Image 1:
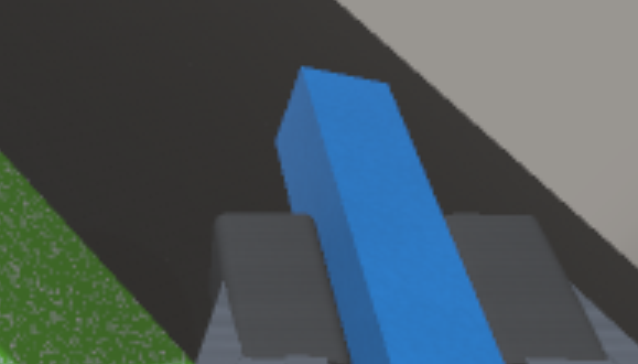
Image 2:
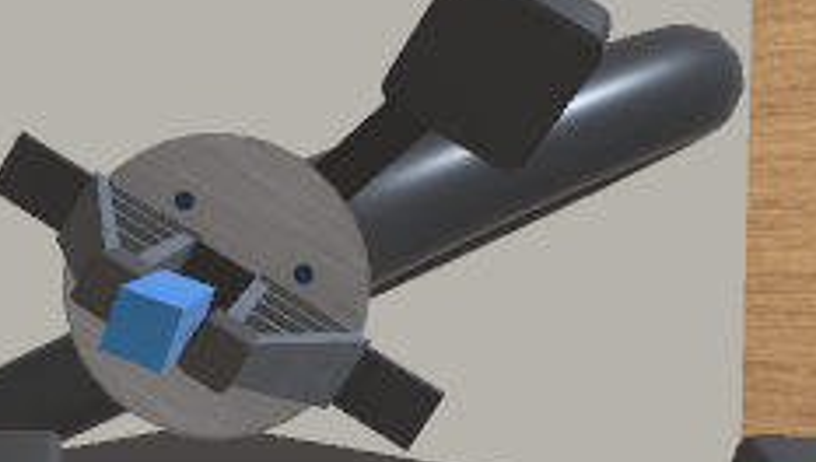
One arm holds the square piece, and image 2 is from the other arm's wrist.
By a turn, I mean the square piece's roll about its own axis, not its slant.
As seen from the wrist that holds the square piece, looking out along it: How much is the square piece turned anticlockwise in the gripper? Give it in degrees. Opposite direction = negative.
-12

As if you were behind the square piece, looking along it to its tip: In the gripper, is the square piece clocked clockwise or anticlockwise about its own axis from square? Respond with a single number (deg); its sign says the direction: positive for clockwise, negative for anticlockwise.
12

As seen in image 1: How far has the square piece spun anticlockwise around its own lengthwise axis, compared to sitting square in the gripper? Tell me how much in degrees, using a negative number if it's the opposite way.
-12

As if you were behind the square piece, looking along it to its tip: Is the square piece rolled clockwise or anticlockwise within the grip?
clockwise
